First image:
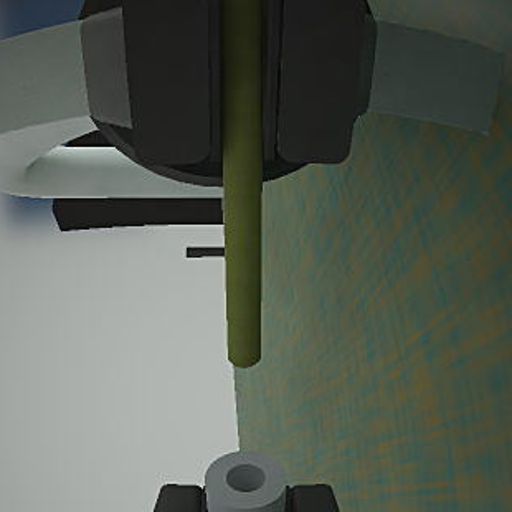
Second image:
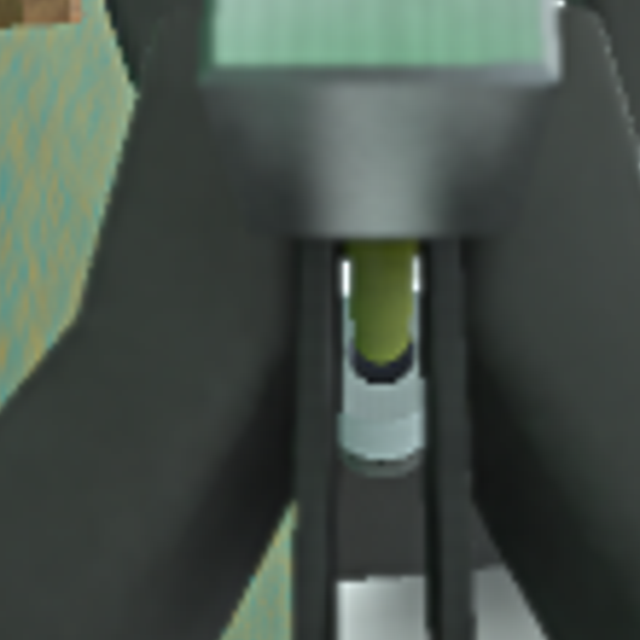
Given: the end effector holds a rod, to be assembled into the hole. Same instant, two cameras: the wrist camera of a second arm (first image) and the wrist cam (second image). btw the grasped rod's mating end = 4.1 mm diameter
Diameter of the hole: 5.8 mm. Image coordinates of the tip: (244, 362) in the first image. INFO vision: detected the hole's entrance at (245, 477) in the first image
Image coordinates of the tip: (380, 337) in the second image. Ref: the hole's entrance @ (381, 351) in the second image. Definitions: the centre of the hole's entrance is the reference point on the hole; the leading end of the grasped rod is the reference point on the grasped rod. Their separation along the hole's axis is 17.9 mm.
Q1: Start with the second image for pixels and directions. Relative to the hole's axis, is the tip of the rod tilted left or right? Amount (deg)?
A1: 0°
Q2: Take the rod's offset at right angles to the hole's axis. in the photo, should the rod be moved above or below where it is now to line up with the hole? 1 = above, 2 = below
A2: 1
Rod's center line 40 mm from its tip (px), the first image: (241, 23)
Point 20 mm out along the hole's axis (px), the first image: (244, 356)
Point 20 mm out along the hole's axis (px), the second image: (381, 300)
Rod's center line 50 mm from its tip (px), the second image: (379, 92)
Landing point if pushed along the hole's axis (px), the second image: (381, 378)
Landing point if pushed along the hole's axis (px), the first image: (245, 466)
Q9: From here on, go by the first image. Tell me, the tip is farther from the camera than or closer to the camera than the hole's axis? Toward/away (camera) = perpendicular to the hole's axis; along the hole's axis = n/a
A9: Farther
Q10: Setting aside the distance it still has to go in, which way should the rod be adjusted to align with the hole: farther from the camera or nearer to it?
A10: Nearer
